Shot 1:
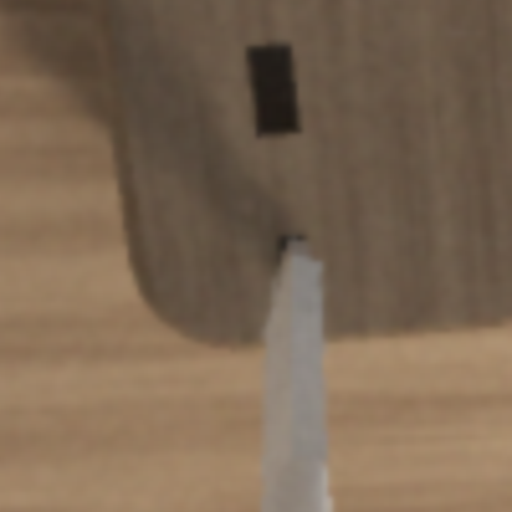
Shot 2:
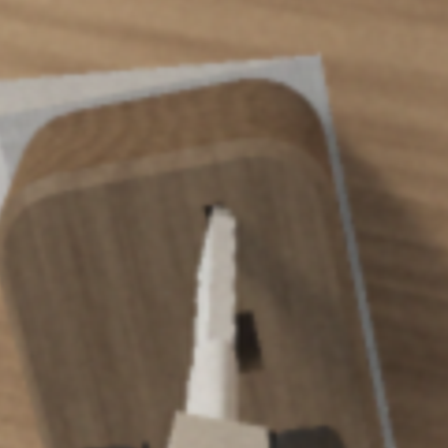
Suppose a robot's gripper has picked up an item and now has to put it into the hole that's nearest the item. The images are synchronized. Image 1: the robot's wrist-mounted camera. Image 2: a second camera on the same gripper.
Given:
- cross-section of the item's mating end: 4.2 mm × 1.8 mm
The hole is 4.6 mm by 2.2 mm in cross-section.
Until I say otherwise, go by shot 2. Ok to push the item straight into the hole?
No. Roll the item 24° counterclockwise, as seen from its tail end. Then slide it straight in.

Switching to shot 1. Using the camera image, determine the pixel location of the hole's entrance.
(293,261)

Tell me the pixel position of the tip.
(292,260)

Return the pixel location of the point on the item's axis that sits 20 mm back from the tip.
(293,376)

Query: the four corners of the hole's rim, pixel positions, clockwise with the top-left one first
(277,237), (303,234), (309,284), (283,286)

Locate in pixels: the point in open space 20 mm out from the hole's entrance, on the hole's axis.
(293,376)

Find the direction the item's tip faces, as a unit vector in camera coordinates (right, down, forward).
[0.01, -0.43, 0.90]

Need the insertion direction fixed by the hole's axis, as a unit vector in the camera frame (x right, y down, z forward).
[0.01, -0.43, 0.90]

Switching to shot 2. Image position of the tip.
(217,224)

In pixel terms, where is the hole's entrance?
(217,223)

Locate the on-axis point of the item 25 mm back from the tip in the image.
(214,317)

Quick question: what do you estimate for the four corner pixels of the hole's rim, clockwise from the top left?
(203,206), (222,202), (230,239), (211,243)

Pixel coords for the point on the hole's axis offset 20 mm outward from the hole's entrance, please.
(214,295)

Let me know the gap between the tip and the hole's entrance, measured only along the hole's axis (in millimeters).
0.2 mm

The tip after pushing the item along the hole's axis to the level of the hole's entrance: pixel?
(217,223)

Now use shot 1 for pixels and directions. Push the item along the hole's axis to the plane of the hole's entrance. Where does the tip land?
(292,260)

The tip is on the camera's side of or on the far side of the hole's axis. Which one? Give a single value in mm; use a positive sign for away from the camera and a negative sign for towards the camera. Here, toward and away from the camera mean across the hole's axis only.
-0.1
